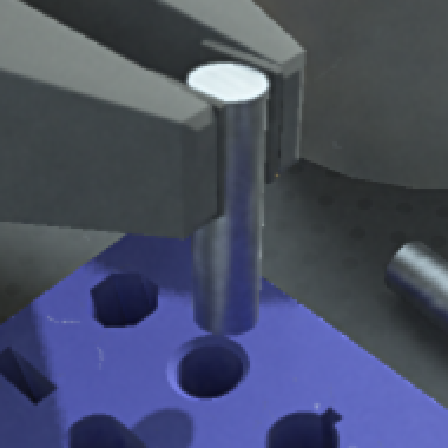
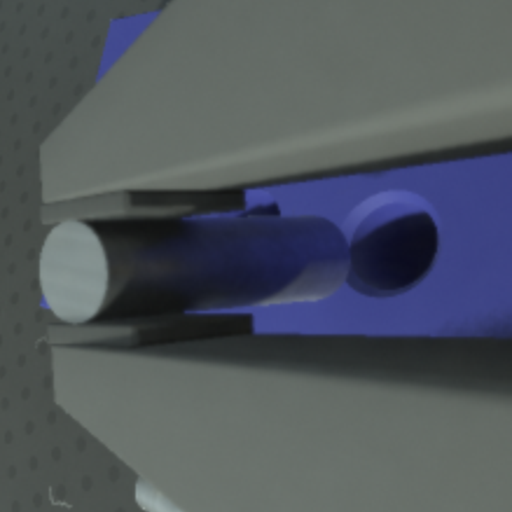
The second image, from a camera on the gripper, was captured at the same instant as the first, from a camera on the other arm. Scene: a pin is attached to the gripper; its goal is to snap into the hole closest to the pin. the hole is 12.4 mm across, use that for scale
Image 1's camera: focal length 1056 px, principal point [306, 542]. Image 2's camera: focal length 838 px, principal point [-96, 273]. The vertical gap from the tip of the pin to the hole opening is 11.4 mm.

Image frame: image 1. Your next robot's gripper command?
Tilt the pin's tail end 10° left and 10° to the near side, pivoting on its tip. Shift the pin 5.0 mm left and 0.8 mm to the near side. Then guide it straight in.
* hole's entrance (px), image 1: [208, 367]
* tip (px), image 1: [226, 315]
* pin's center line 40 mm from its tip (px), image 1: [227, 87]
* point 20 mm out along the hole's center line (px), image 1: [190, 290]
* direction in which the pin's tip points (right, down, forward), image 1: [-0.06, 0.66, 0.75]
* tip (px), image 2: [310, 257]
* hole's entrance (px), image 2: [386, 243]
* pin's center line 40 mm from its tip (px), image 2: [76, 271]
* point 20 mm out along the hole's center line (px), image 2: [289, 210]
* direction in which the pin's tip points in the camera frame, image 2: [0.88, -0.05, 0.48]
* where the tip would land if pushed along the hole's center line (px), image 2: [363, 274]
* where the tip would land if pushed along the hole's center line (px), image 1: [234, 358]

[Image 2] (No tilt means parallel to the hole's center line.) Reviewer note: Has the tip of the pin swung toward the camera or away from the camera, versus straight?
The tip has swung 5° away from the camera.

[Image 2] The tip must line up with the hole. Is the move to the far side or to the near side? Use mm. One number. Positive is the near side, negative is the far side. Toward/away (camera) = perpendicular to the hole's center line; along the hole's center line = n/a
+1.2

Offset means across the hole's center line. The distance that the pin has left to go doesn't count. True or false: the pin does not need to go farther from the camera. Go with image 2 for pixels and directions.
True

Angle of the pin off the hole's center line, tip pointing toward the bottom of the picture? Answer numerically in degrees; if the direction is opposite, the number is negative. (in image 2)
-13
